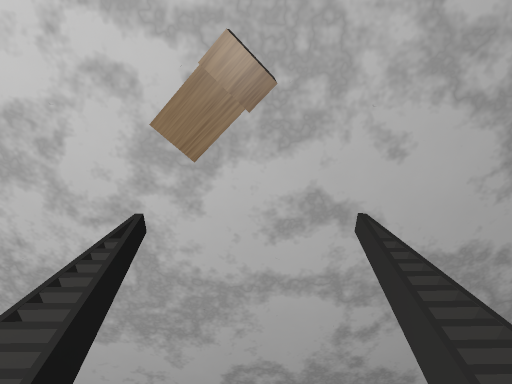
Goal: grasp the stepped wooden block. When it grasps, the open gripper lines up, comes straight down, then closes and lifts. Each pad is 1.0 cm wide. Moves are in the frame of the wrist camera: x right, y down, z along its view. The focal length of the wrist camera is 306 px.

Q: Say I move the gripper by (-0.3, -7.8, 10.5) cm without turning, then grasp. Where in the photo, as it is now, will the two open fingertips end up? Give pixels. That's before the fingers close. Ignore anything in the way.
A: (189, 109) and (308, 110)

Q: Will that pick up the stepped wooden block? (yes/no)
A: no

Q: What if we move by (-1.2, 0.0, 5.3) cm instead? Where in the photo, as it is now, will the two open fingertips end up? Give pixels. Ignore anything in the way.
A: (157, 214) and (309, 213)

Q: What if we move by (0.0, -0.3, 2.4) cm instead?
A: (161, 212) and (341, 212)
